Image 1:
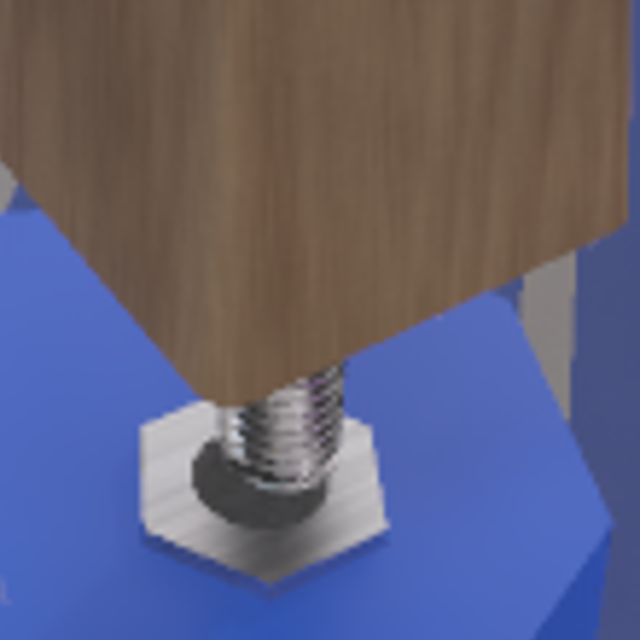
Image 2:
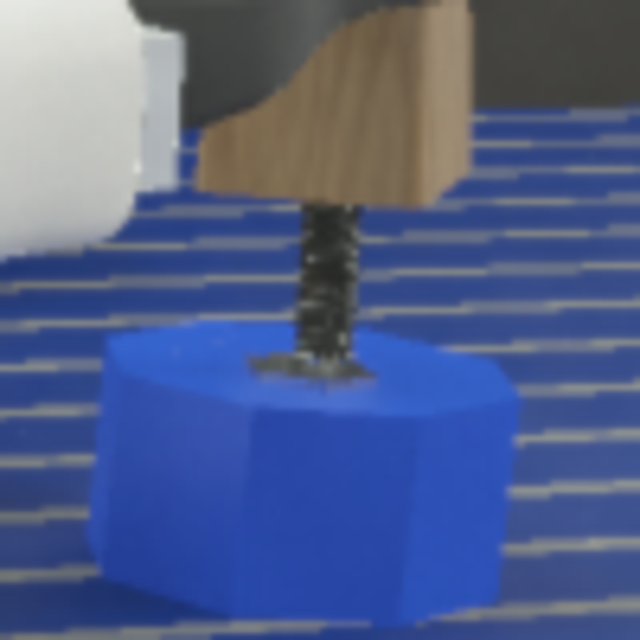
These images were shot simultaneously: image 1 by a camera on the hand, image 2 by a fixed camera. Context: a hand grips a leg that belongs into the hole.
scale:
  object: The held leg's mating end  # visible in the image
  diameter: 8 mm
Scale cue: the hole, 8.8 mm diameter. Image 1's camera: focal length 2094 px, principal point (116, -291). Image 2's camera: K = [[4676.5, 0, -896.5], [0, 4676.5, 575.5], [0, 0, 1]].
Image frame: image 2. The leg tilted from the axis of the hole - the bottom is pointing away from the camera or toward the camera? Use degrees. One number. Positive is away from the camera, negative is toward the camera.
1
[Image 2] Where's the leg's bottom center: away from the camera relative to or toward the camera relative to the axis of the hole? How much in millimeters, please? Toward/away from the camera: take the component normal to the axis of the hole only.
Toward, 0.1 mm
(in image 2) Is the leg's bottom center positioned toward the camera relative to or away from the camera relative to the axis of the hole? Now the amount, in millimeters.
Toward, 0.1 mm
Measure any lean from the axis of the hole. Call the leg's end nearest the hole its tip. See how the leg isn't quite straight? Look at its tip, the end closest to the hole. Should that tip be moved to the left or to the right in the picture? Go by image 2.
Left
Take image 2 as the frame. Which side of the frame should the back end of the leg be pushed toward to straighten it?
Right
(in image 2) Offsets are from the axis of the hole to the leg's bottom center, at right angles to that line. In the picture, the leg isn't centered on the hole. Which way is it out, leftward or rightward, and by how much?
Rightward, 1.6 mm
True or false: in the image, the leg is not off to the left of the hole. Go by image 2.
True
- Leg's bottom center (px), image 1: (279, 446)
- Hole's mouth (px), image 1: (260, 476)
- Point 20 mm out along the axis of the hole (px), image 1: (272, 221)
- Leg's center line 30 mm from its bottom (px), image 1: (292, 66)
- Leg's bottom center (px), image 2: (323, 356)
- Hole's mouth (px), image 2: (309, 366)
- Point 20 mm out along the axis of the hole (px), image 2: (326, 213)
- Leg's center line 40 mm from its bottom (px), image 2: (341, 47)
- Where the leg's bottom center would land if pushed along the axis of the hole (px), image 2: (322, 367)
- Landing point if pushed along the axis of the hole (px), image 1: (278, 464)
